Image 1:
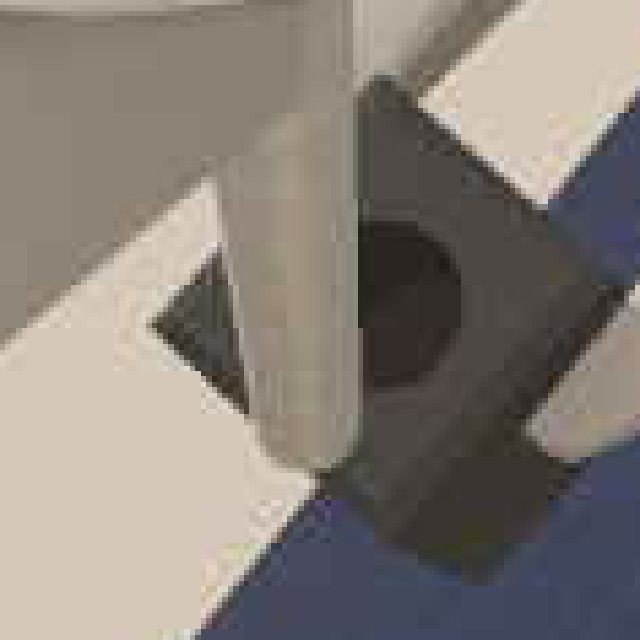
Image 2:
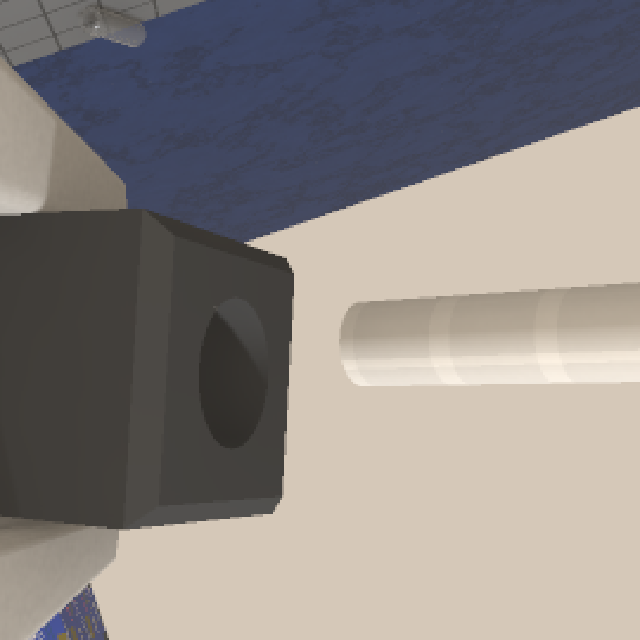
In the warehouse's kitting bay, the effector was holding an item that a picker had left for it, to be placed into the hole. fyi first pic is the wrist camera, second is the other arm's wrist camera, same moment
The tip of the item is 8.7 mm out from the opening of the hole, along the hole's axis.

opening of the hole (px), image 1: (379, 304)
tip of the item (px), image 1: (307, 418)
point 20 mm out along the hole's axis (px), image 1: (337, 264)
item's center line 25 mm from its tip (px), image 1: (299, 338)
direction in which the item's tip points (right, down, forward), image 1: [-0.06, 0.43, 0.90]
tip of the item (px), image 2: (362, 344)
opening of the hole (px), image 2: (235, 373)
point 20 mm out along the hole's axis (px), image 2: (438, 380)
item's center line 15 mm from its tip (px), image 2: (501, 338)
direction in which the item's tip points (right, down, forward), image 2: [-0.78, 0.03, 0.63]
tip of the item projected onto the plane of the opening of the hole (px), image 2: (284, 342)
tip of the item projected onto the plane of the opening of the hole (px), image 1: (327, 430)
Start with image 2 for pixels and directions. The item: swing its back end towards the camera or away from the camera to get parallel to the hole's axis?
away
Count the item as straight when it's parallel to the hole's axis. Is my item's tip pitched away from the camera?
Yes.
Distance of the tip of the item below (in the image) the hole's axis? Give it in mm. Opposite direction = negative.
-3
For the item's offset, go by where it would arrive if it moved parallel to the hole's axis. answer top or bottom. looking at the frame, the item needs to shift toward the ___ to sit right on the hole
bottom
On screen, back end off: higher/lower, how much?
Higher, 3°
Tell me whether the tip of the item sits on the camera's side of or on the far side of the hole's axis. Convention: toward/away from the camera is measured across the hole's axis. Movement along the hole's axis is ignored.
far side
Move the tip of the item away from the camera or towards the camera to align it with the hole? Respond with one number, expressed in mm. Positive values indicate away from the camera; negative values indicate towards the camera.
-11
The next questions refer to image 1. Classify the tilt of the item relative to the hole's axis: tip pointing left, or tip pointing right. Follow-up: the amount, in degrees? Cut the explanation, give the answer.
9° left
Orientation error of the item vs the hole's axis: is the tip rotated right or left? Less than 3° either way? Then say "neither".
left
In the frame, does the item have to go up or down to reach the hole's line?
It has to go up in the frame.
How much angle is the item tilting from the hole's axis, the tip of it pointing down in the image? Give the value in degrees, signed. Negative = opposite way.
+7
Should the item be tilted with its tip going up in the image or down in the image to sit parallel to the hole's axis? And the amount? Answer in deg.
7° up
